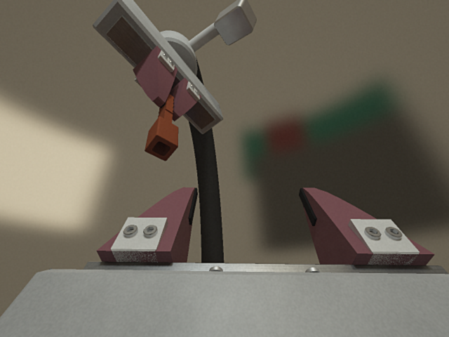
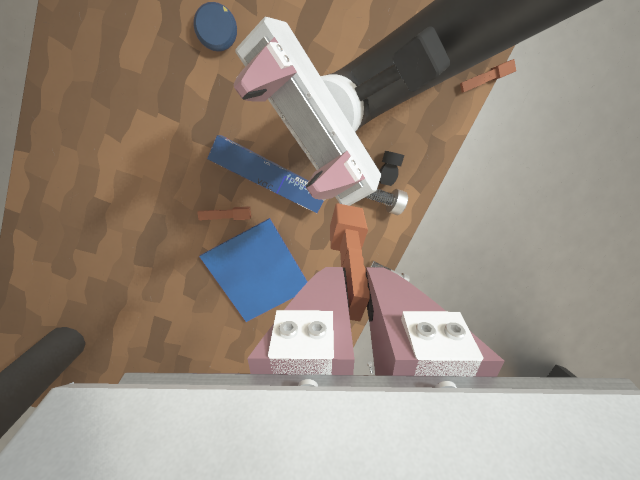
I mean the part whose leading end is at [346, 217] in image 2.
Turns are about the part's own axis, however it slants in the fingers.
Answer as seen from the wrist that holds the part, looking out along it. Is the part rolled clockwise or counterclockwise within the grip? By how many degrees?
Clockwise, 12.4°
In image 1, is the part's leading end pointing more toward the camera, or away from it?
Toward
